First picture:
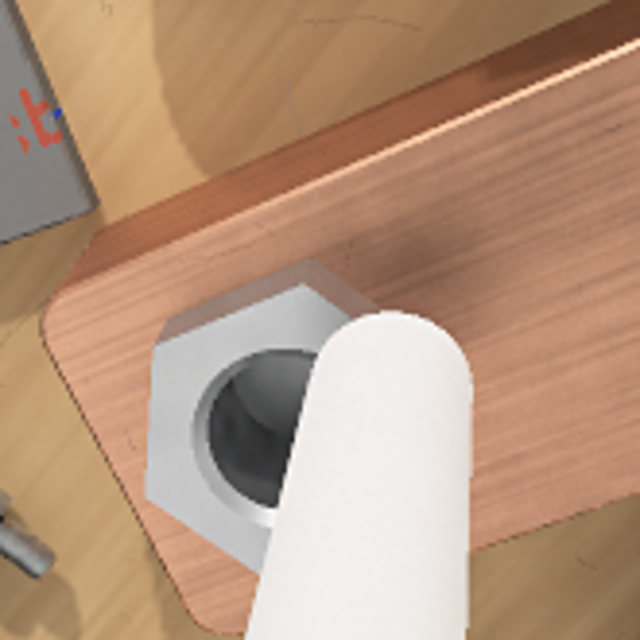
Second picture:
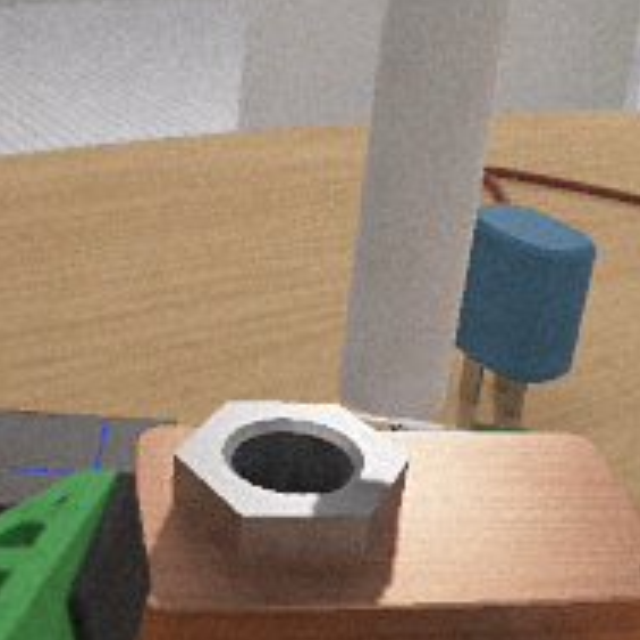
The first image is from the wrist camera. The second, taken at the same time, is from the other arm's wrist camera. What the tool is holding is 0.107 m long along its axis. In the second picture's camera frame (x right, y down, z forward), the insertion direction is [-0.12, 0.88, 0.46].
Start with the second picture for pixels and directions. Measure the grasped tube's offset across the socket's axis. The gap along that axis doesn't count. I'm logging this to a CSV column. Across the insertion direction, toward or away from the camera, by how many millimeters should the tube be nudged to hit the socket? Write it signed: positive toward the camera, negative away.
8.0
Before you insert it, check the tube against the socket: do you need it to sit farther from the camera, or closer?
Closer
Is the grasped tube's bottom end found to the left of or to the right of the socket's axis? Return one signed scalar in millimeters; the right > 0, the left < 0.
14.8
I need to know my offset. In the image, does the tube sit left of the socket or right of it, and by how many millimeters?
Right of it, 14.8 mm
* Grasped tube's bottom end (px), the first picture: x=390, y=390
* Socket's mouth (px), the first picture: x=288, y=441
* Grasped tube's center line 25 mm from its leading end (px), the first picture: x=378, y=482
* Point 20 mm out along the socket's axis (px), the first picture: x=270, y=512
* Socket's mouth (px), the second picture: x=293, y=454
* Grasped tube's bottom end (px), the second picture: x=390, y=391
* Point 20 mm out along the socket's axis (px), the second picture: x=304, y=346
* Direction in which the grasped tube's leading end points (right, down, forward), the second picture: [-0.12, 0.88, 0.46]
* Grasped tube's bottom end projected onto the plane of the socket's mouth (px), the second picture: x=383, y=441
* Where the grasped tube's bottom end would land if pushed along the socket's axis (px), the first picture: x=395, y=360
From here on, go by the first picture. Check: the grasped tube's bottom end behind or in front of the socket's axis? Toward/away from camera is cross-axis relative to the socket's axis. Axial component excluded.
In front
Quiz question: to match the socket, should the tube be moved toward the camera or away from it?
Away from it
